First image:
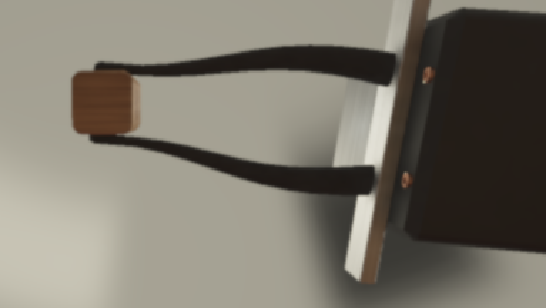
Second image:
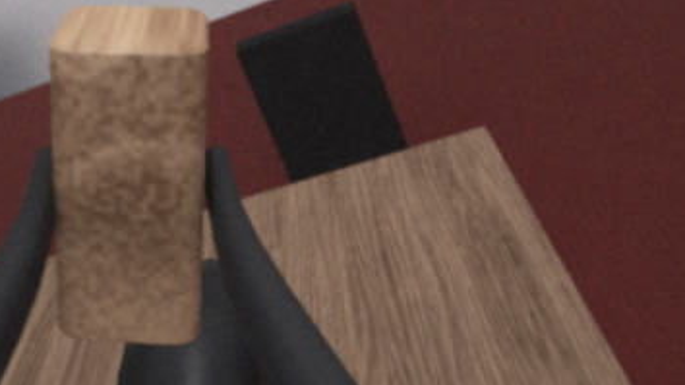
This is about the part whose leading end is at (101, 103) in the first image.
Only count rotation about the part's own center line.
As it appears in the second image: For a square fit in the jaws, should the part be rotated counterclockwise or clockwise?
counterclockwise
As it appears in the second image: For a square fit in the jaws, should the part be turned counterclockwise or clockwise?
counterclockwise
